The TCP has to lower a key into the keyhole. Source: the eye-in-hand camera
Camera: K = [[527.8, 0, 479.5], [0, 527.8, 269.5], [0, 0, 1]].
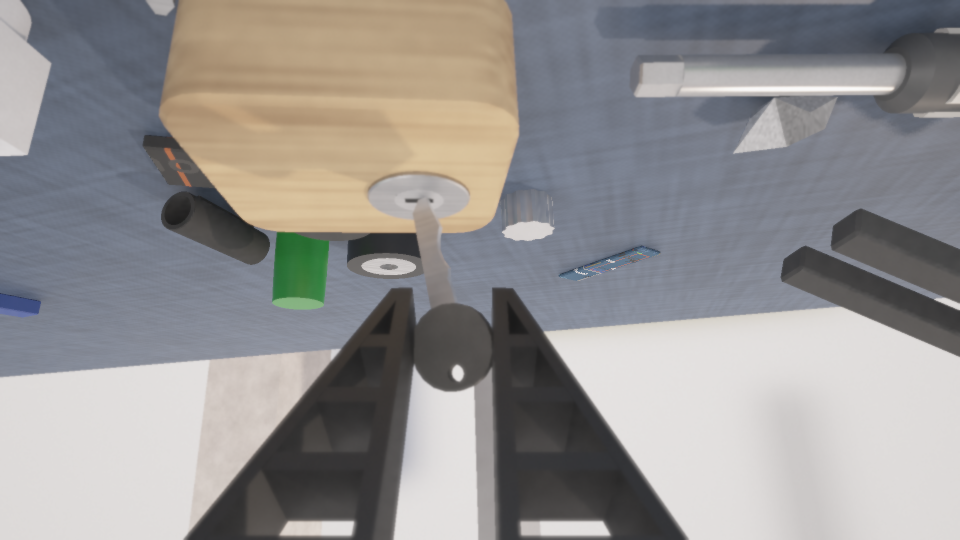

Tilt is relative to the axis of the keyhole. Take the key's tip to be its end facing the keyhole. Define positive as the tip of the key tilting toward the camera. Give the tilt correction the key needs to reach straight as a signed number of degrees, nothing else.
-5
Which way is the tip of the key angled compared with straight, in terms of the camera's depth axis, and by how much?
Toward the camera, 5°
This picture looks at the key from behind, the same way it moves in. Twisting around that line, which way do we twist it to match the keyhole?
Clockwise.
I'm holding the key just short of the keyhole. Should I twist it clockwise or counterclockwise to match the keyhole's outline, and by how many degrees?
Clockwise, 27 degrees.
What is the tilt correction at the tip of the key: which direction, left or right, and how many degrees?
Right, 11°
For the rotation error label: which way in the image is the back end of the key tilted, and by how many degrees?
Right, 11°
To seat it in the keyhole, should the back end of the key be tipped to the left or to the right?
left
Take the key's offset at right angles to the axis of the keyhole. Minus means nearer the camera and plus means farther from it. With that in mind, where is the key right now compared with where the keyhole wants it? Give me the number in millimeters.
-1.6 mm
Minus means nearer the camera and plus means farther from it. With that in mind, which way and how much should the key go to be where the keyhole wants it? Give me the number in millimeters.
+1.6 mm
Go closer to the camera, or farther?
Farther.
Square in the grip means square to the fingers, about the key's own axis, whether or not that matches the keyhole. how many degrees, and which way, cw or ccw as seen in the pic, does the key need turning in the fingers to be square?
21° cw
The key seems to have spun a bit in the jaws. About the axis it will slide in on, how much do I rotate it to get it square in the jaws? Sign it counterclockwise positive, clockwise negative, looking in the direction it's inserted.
-21°
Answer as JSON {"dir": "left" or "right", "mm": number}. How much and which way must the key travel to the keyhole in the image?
{"dir": "left", "mm": 1.1}
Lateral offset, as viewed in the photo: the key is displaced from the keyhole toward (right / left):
Right
